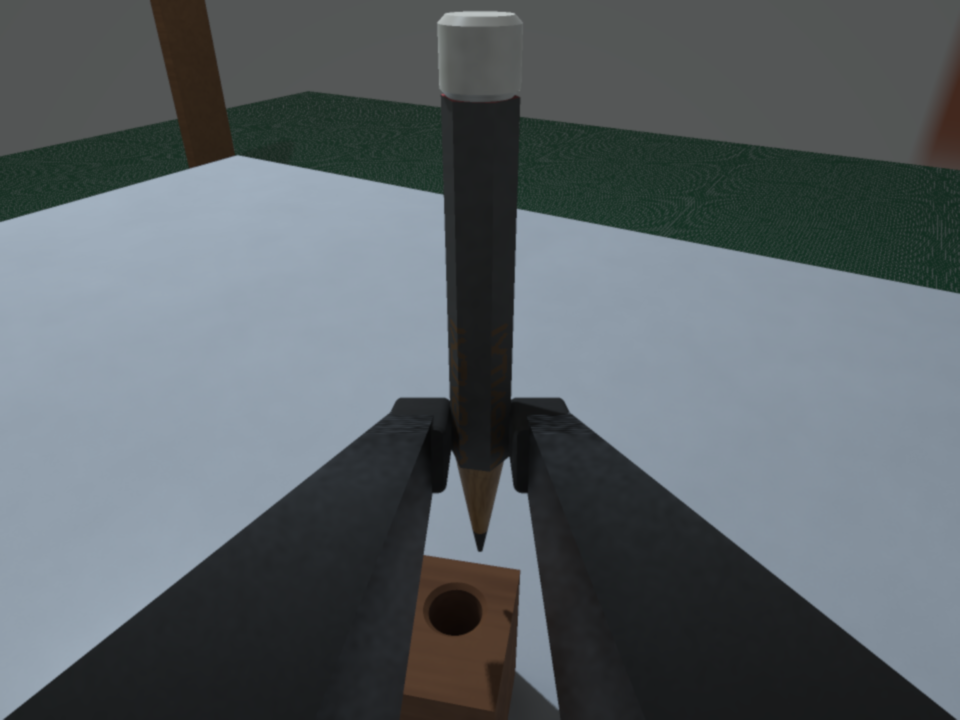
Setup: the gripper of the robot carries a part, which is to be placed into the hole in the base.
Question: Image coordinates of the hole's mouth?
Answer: (455, 608)
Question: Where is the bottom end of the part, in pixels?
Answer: (480, 550)
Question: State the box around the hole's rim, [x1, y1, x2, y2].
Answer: [428, 586, 482, 632]
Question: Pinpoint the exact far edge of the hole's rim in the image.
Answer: (455, 586)
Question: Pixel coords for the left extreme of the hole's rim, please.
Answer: (428, 609)
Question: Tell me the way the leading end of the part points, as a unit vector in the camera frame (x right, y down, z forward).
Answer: [0.00, 0.85, 0.53]
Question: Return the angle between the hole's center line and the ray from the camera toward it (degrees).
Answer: 37°
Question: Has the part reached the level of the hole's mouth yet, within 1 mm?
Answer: No
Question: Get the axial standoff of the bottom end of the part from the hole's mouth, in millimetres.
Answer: 12.2 mm
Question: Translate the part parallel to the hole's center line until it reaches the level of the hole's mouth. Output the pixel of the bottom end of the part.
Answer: (480, 589)
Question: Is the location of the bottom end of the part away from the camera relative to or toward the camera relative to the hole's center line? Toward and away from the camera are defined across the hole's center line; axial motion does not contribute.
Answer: Away
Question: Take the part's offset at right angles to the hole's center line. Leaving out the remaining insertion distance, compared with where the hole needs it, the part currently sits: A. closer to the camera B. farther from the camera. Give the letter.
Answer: B
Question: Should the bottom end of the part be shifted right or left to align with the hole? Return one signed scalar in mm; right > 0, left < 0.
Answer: -5.3
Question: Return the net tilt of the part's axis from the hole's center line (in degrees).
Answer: 0°
